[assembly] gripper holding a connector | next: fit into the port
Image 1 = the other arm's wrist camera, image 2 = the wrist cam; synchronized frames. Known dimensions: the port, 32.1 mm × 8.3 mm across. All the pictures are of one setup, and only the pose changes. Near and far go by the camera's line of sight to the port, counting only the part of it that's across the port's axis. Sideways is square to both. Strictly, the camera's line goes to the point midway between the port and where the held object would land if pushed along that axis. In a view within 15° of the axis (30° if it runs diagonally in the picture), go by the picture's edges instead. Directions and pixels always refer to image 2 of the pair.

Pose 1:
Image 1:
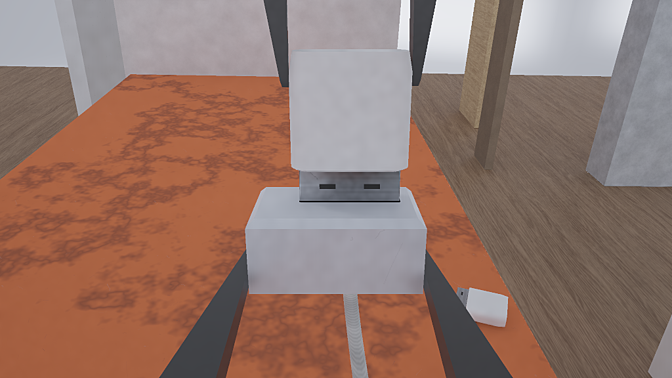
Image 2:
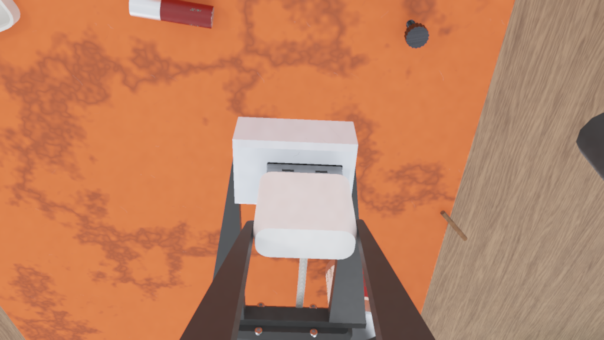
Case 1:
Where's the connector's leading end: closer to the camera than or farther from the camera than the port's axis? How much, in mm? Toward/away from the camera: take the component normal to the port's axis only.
0 mm
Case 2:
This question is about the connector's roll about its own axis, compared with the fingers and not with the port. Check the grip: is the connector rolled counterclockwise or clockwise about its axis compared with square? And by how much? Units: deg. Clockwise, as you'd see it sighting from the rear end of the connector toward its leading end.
Clockwise, 3.6°
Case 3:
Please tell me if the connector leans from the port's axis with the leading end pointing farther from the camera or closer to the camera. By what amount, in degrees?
Farther, 0.4°
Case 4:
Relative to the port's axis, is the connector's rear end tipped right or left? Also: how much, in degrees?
0.0°
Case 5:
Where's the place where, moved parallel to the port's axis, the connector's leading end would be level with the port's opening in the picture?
(304, 172)
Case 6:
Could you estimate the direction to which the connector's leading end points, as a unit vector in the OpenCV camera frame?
[0.00, -0.53, 0.85]

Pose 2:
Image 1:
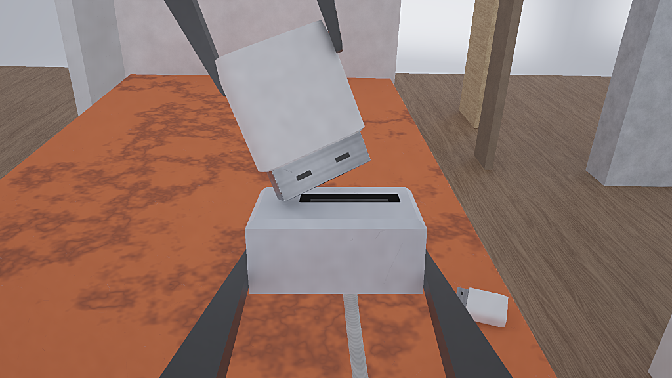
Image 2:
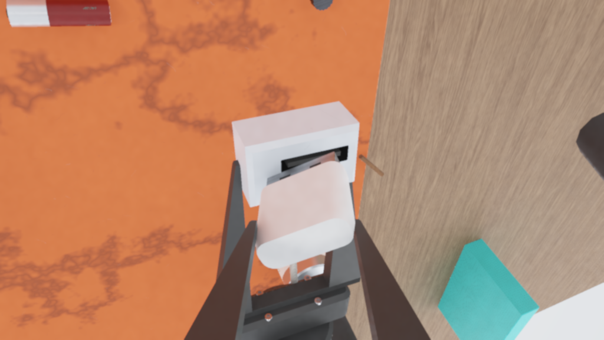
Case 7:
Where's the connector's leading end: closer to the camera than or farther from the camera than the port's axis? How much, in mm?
Closer, 4 mm
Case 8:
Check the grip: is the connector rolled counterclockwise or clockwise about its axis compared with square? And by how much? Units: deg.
Counterclockwise, 24.3°
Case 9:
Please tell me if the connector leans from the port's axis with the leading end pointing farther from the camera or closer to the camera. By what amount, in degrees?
Farther, 14.0°
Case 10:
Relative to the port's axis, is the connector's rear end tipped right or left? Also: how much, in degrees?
Left, 16.5°
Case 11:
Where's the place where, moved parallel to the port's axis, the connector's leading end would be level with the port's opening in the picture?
(298, 163)
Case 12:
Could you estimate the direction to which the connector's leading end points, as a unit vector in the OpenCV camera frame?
[0.00, -0.54, 0.84]

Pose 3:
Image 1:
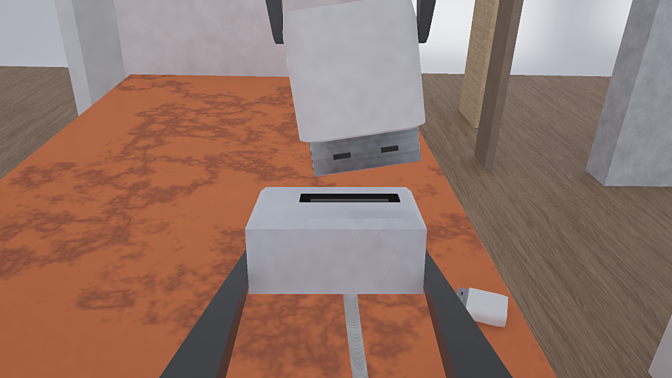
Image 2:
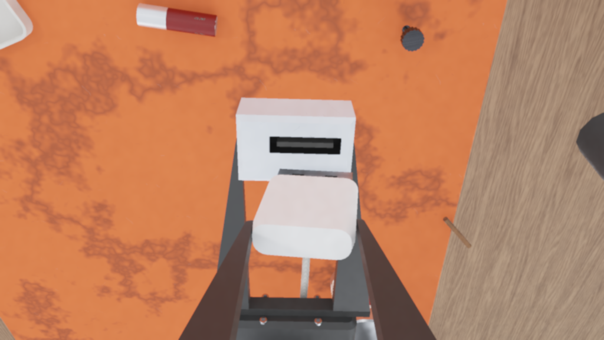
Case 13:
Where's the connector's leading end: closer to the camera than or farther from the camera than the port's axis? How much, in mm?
Farther, 9 mm
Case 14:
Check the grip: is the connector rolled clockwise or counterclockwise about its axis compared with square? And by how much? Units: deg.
Clockwise, 0.1°
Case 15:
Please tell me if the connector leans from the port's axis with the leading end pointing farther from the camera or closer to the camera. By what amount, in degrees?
Farther, 1.2°
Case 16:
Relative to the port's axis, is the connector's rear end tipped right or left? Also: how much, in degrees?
Left, 8.0°
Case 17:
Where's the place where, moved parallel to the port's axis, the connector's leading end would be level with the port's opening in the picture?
(314, 163)
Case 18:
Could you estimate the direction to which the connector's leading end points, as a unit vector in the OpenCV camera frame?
[0.13, -0.46, 0.88]

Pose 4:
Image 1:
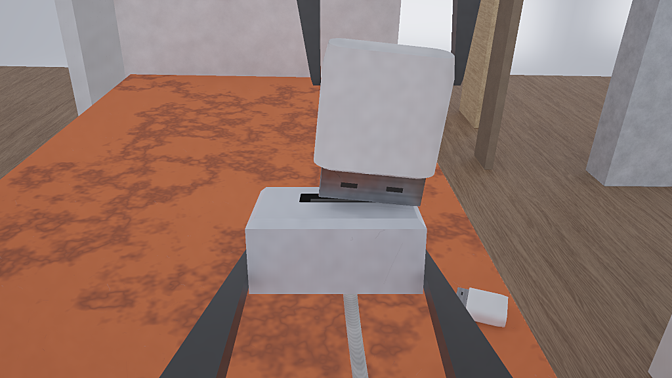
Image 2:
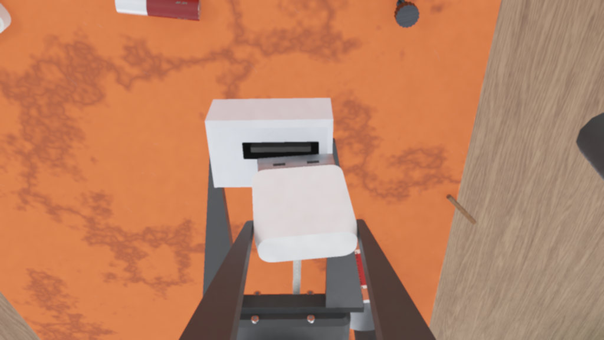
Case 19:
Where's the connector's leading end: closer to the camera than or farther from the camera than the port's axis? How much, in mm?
Farther, 4 mm
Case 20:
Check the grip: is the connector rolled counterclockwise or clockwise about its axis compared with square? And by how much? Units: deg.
Clockwise, 0.4°
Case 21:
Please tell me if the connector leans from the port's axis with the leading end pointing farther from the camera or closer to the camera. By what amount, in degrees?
Closer, 7.5°
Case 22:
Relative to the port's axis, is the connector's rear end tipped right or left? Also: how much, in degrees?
Right, 6.5°
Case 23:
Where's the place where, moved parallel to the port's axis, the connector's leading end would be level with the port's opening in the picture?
(295, 159)
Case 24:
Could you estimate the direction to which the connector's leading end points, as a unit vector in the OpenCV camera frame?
[-0.11, -0.65, 0.76]

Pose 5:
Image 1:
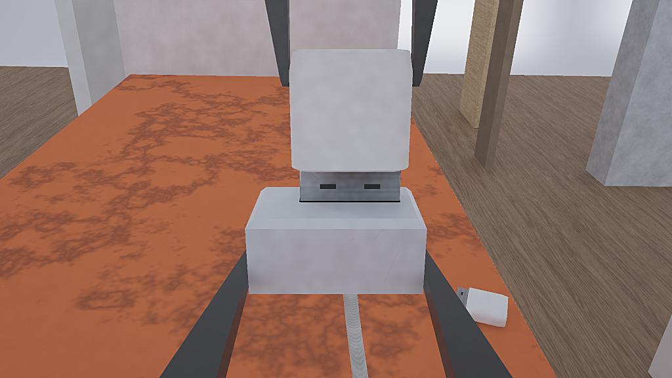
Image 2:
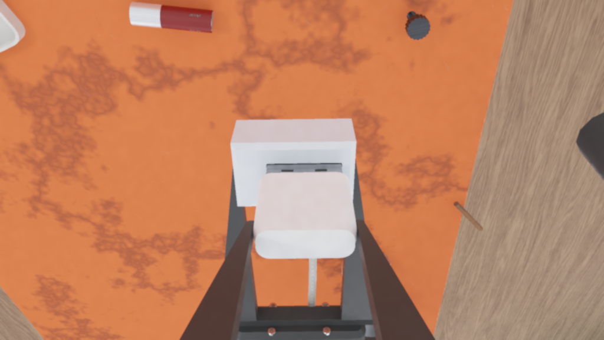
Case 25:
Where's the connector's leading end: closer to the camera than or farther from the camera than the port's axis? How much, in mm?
0 mm
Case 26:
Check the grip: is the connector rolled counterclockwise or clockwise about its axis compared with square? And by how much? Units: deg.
0.0°
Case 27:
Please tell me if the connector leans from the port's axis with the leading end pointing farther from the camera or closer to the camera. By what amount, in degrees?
0.0°
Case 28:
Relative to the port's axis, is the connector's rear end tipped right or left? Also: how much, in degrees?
0.0°
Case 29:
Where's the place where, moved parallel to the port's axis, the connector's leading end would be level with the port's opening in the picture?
(304, 171)
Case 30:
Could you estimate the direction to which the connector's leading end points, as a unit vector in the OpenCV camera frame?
[0.00, -0.54, 0.84]

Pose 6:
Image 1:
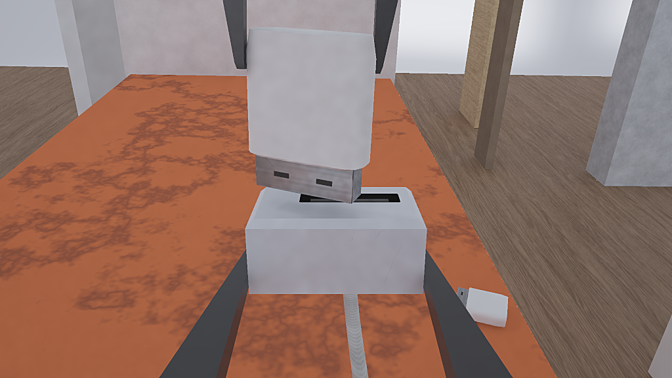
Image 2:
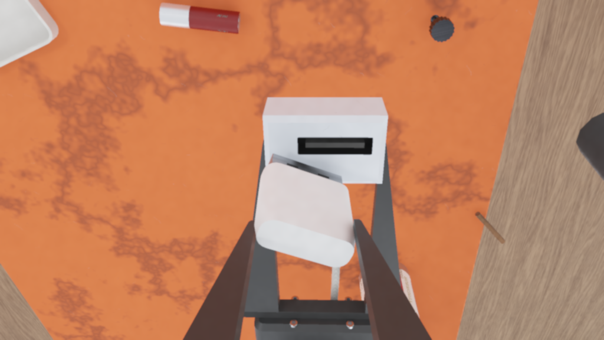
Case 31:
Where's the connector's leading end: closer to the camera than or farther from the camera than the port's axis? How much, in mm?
Farther, 9 mm
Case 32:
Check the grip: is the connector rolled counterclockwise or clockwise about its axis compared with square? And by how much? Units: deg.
Clockwise, 22.4°
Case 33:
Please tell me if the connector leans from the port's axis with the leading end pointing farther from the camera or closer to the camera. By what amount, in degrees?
Closer, 3.2°
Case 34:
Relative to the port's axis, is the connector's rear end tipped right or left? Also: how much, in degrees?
Right, 1.9°
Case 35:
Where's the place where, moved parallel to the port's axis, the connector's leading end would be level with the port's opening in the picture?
(305, 165)
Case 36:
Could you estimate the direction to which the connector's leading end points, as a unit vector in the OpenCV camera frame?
[0.00, -0.54, 0.84]
